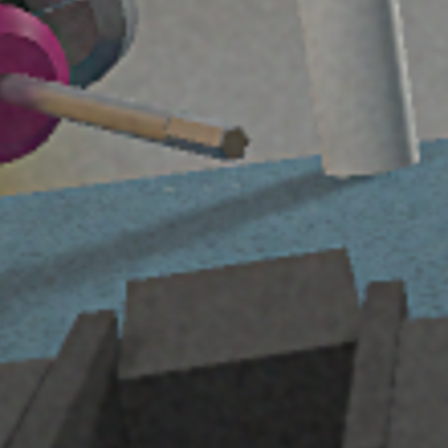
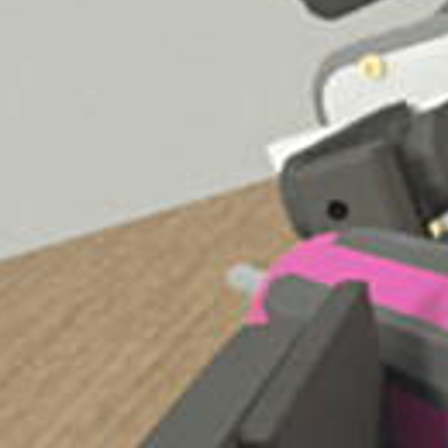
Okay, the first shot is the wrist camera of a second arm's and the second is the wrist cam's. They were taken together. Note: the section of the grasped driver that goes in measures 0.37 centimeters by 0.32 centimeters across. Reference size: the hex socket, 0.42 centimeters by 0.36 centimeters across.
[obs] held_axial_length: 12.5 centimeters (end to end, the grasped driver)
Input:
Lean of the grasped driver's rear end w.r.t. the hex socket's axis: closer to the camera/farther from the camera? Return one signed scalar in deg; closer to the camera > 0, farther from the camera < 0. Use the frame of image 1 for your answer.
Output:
-5

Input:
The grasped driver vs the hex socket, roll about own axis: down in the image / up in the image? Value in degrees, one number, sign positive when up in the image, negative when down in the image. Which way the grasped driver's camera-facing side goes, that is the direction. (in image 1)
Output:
+6

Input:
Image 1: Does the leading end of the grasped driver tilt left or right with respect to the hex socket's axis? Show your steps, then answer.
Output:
Leading end at (234, 143)
30 mm back along its center line: (85, 107)
If it were straight, that would be at (229, 66)
The difference has a component of 145.7 px left
At about 9.3 px/mm, that's 145.7 / 9.3 = 15.7 mm
Its rear end leans asin(15.7 / 30) = 32° that way, so its leading end points right
Answer: Right

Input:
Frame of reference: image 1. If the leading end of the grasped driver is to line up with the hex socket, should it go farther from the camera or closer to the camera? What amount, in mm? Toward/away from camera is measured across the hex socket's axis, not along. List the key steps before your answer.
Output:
Image 1: leading end at (234, 143), hex socket at (277, 359)
Image 2: leading end at (239, 277), hex socket at (337, 210)
Let g be the gap along the axis, d the offset away from image 1's camera, and s the offset to the right in image 1
s ≈ -1.8 mm
In image 1 it looks 20.8 mm out along the axis: 0.4 g - 0.92 d - 0.02 s = 20.8
In image 2 it looks 15.3 mm out along the axis: 0.34 g + 0.23 d + 0.91 s = 15.3
Solving: g = 50.3 mm, d = -0.7 mm
Answer: Farther, 0.7 mm
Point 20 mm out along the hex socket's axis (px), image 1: (267, 259)
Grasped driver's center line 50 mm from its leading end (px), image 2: (339, 320)
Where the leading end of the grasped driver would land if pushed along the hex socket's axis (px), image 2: (345, 202)
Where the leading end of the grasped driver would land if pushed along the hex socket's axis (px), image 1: (250, 351)

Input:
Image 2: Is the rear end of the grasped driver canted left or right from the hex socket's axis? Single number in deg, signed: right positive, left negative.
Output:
+31

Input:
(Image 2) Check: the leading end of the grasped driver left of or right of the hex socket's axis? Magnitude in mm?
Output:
Right, 1.4 mm

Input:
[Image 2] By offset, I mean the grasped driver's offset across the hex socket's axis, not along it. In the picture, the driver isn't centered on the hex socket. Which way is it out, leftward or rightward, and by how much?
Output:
Rightward, 1.4 mm
